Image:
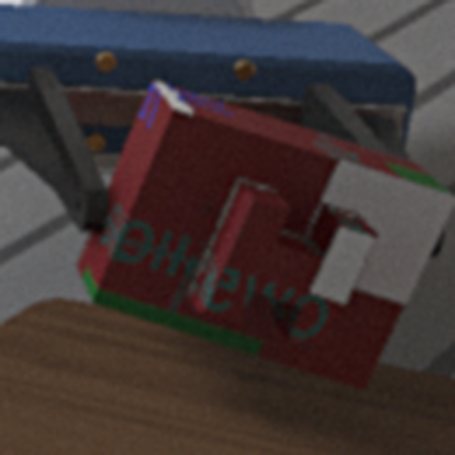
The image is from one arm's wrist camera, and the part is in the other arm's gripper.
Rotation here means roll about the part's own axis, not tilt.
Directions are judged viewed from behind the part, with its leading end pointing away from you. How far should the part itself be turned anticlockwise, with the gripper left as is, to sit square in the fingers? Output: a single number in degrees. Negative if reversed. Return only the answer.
-14
